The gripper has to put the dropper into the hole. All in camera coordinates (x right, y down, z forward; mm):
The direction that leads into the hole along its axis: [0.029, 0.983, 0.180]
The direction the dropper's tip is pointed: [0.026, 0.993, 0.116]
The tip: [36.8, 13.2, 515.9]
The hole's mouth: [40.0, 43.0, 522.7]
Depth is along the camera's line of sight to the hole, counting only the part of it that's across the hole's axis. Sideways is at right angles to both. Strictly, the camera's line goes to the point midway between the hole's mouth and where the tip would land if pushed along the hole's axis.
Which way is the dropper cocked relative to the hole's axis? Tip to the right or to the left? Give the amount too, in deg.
0.0°
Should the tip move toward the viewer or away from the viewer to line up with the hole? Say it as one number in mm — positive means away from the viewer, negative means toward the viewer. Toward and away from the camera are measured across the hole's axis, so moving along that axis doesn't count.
1.5
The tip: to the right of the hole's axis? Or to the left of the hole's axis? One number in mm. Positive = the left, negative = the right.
2.2
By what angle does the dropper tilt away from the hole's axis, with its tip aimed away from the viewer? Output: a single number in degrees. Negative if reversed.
-3.7
